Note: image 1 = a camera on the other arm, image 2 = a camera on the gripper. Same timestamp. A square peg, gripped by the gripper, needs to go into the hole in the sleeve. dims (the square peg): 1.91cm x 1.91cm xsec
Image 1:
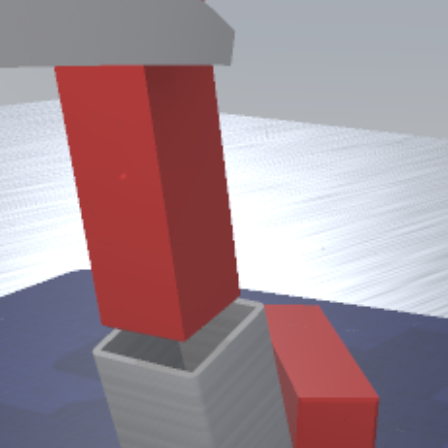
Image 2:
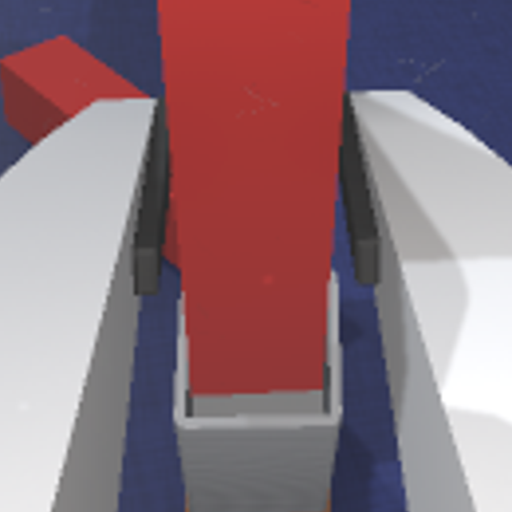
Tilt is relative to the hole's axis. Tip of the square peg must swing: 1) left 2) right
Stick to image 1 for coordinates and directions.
2
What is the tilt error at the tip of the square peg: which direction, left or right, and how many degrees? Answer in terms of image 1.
Left, 4.8°
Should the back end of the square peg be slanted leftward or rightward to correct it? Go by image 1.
It should be slanted leftward.
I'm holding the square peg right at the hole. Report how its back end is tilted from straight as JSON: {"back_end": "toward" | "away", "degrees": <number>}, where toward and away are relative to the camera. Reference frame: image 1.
{"back_end": "away", "degrees": 5.5}
